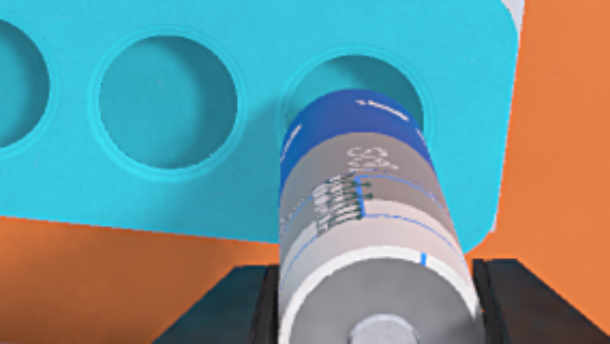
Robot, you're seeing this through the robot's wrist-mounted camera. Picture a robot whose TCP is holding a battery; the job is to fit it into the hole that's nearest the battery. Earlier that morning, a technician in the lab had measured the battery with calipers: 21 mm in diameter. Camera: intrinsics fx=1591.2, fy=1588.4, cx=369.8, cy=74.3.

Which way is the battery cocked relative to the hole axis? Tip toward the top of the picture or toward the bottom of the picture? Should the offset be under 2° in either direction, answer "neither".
neither
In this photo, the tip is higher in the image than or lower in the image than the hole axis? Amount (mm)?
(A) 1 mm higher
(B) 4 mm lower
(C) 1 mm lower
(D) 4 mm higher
A
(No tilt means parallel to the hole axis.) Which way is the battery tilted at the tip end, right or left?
Left
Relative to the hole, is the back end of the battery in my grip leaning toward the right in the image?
Yes
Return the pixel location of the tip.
(353, 159)
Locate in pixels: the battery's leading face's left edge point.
(280, 160)
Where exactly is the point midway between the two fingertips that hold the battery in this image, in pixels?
(376, 293)
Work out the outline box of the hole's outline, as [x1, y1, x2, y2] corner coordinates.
[285, 55, 424, 190]
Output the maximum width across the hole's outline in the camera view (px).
139
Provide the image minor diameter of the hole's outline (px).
134
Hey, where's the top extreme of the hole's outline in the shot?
(354, 55)
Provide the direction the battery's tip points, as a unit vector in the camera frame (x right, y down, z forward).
[-0.05, -0.22, 0.97]
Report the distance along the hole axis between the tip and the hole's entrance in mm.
Hard to tell when looking along the axis: probably 15 to 41 mm. A look from the side would help.
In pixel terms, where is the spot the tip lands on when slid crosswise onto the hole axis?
(354, 167)
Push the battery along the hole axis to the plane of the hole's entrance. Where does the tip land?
(354, 116)
